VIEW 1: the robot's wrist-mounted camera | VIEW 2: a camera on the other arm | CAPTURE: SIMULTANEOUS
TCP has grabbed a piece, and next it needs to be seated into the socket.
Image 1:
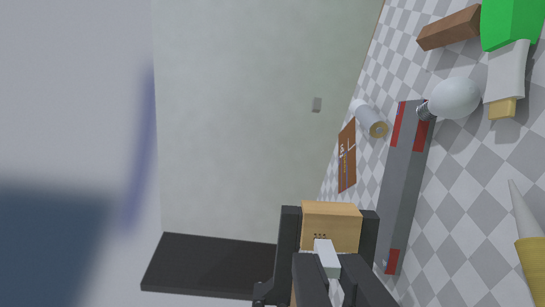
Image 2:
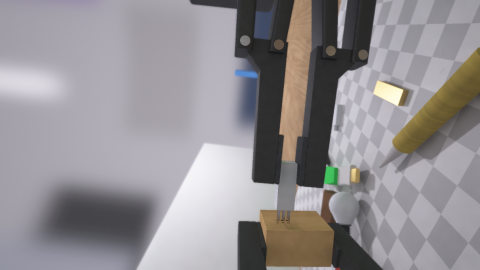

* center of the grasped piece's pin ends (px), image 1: [320, 237]
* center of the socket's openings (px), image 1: [319, 237]
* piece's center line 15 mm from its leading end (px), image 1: [325, 253]
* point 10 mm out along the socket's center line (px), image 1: [322, 247]
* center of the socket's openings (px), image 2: [282, 221]
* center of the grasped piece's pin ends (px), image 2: [283, 219]
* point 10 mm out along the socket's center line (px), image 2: [284, 202]
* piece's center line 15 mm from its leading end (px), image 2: [285, 190]
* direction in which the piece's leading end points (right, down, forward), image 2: [-0.05, 0.99, 0.10]
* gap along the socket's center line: 0.8 mm
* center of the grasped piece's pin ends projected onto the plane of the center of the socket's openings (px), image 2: [283, 221]
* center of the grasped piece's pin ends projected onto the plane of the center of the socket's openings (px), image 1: [320, 237]
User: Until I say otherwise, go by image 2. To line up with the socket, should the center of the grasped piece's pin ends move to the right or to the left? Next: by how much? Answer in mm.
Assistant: left, 0.1 mm
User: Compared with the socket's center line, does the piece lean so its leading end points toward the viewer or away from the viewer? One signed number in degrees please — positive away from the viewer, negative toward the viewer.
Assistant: 0
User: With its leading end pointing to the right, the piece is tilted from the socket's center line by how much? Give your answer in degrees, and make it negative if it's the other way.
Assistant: 0
